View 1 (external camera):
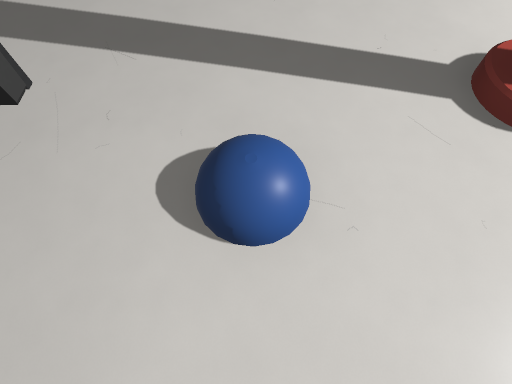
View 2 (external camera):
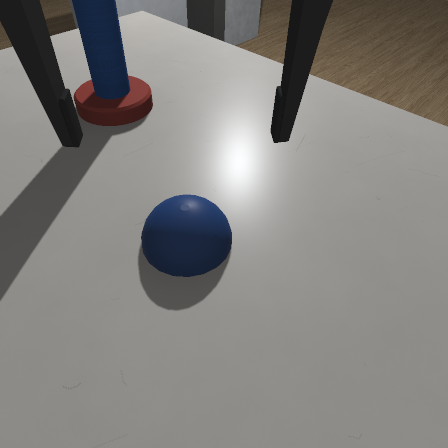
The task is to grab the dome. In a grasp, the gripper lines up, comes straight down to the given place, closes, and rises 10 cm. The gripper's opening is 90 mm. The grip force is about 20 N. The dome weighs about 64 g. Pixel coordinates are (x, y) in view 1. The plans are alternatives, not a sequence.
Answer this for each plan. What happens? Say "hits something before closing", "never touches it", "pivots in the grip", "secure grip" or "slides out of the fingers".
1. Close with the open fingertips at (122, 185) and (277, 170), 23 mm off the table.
hits something before closing
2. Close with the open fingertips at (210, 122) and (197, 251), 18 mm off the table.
slides out of the fingers
